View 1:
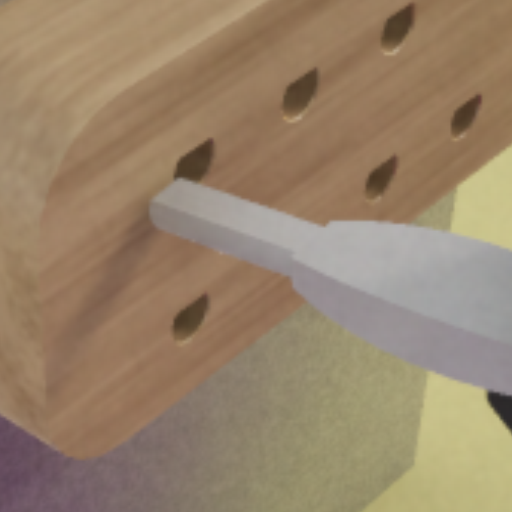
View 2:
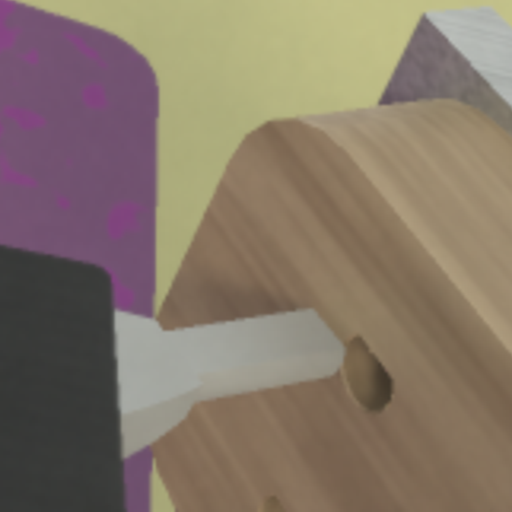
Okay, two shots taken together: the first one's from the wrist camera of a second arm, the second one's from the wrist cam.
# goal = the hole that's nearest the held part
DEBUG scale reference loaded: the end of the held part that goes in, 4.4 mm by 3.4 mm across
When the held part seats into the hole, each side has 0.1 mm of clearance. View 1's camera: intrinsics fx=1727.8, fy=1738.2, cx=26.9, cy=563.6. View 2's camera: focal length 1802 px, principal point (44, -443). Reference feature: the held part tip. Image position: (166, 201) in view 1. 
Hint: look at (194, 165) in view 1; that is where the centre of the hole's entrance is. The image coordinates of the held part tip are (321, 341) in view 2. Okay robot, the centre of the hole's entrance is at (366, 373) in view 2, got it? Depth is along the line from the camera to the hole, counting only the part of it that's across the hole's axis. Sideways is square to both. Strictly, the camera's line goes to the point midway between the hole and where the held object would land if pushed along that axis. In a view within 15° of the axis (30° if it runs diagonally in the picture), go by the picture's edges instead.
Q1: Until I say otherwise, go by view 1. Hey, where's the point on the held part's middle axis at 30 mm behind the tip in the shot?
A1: (500, 320)

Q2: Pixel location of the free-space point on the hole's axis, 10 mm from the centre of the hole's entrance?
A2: (293, 213)

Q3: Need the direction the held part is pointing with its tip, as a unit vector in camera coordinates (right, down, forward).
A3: [-0.73, -0.39, 0.56]

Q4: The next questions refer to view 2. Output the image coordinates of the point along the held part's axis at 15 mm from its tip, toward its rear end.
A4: (160, 370)

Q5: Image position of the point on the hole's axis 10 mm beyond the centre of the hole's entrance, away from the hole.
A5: (250, 401)

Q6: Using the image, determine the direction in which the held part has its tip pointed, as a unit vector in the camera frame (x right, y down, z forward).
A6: [0.77, 0.15, 0.62]

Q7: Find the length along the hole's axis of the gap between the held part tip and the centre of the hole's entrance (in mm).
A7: 0.3 mm

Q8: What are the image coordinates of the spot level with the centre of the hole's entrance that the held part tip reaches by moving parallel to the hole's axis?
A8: (325, 341)

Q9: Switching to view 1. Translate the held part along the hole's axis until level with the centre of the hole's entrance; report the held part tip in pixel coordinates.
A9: (163, 199)

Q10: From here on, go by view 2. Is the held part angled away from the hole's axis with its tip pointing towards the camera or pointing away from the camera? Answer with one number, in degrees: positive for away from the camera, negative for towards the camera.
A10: 6

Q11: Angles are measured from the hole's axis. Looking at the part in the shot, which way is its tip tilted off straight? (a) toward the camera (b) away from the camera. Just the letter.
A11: b

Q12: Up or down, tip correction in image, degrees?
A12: Up 2°

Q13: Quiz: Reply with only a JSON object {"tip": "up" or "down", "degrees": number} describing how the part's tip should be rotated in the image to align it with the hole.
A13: {"tip": "up", "degrees": 2}

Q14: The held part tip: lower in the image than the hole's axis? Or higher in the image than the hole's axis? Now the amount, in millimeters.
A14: higher, 2.5 mm

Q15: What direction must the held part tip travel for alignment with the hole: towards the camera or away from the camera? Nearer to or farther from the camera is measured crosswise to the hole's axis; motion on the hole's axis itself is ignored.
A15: towards
